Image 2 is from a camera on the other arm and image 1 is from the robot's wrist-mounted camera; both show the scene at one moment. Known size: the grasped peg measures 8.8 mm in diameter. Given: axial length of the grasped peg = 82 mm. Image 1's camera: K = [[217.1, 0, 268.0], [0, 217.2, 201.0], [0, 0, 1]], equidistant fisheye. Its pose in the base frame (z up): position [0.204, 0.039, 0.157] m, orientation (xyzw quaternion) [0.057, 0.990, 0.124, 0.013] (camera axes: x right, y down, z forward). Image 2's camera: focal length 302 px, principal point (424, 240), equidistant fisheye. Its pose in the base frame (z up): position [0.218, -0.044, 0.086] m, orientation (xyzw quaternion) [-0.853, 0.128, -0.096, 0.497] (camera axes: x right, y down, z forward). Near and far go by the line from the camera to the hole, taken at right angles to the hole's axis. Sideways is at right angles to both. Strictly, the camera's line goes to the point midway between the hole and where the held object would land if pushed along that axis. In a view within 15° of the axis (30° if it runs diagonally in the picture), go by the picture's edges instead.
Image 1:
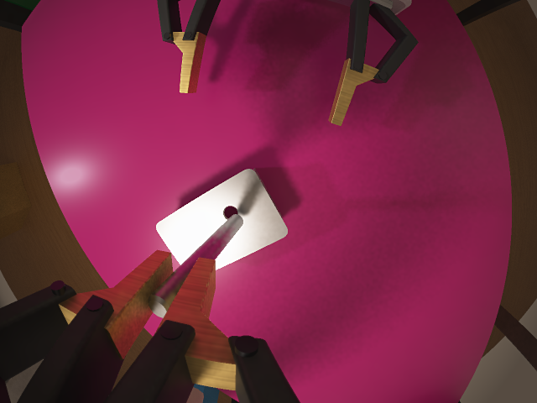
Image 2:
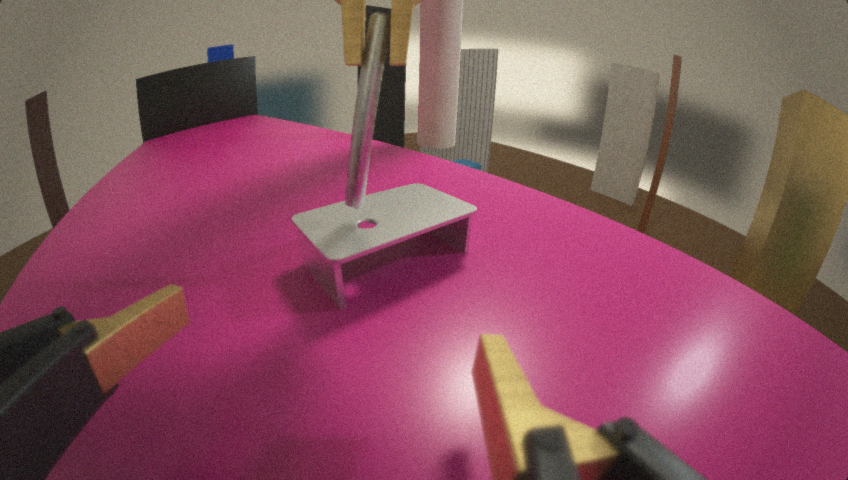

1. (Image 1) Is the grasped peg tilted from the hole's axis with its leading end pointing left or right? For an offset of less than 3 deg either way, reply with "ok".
right
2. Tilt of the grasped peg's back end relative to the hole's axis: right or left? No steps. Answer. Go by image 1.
left
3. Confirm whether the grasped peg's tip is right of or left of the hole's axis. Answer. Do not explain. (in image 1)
right
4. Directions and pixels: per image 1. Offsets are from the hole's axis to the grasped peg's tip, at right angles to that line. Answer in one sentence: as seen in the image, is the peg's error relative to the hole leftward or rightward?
Its error is rightward.
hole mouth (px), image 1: (230, 213)
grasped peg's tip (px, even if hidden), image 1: (236, 220)
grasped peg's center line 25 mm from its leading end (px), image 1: (222, 236)
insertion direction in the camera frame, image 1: [0.01, -0.25, 0.97]
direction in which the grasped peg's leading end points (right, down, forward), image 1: [0.16, -0.24, 0.96]
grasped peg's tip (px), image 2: (354, 206)
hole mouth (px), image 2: (366, 223)
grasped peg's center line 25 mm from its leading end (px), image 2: (360, 150)
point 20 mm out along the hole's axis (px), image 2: (364, 180)
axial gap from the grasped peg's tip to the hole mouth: 7.9 mm
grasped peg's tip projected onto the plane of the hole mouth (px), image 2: (355, 222)
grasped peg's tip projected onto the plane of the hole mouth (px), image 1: (238, 216)
